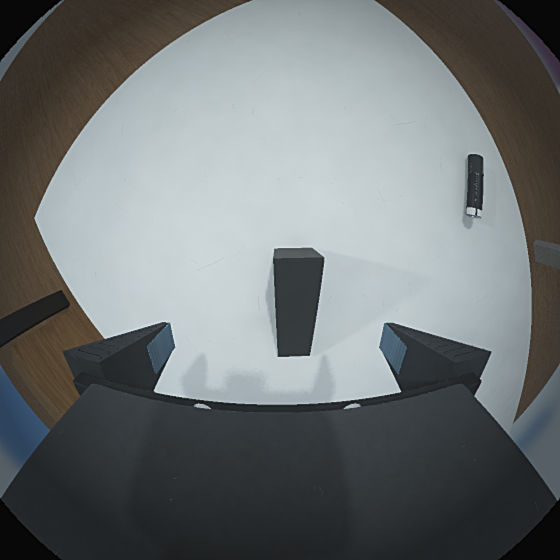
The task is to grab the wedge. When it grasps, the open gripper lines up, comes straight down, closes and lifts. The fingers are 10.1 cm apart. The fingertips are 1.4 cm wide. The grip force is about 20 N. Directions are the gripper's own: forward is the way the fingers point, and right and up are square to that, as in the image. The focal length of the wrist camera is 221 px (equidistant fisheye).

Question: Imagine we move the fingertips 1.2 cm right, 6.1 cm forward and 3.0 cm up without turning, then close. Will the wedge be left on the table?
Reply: No

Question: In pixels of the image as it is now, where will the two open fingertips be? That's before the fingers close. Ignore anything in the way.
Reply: (220, 254) and (365, 255)

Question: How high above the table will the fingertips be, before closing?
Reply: 2.5 cm
